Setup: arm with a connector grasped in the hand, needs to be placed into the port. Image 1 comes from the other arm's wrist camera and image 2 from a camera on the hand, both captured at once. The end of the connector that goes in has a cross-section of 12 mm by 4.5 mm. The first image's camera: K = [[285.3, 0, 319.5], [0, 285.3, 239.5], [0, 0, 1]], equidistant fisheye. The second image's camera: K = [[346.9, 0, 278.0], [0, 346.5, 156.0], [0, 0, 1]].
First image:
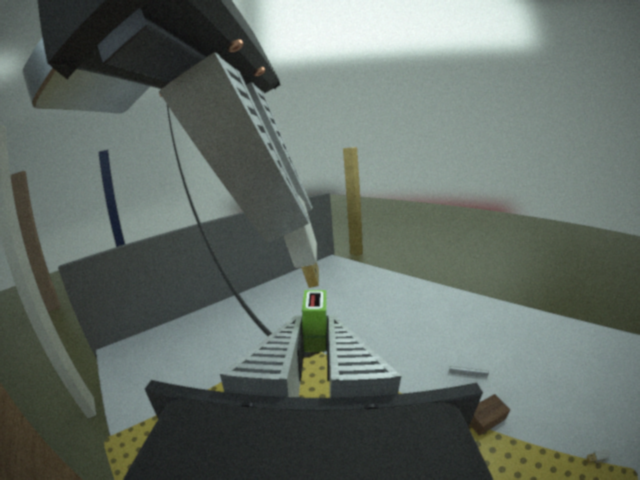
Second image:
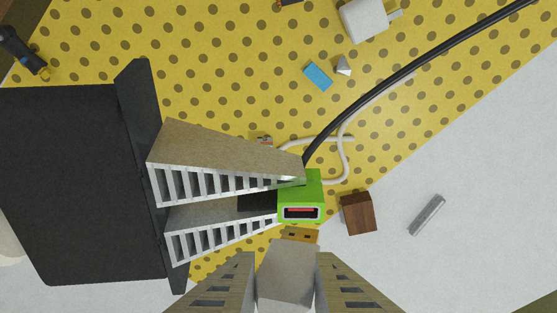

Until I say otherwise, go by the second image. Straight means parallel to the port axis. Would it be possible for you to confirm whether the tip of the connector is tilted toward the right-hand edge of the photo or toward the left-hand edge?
It is tilted toward the right-hand edge.
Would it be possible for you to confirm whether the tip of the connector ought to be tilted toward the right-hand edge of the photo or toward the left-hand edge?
It ought to be tilted toward the left-hand edge.
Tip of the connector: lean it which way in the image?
Left
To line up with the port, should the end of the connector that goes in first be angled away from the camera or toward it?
toward
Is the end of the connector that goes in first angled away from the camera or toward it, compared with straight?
away
